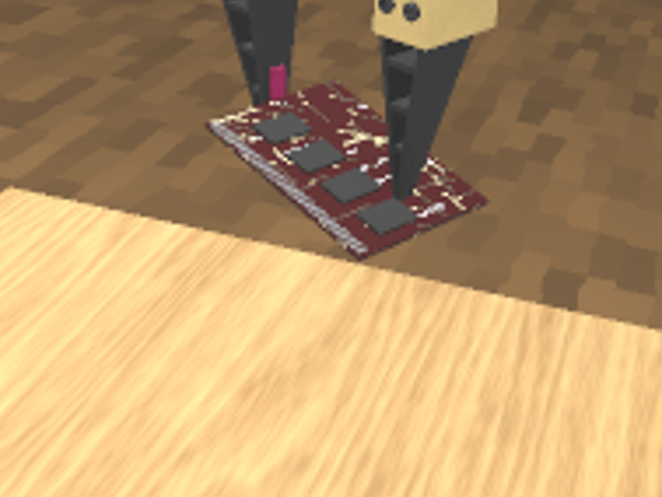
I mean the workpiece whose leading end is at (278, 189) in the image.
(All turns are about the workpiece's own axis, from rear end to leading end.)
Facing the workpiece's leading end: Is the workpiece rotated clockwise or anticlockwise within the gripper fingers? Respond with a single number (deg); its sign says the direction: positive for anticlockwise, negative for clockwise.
-16
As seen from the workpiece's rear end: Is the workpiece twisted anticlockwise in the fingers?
yes
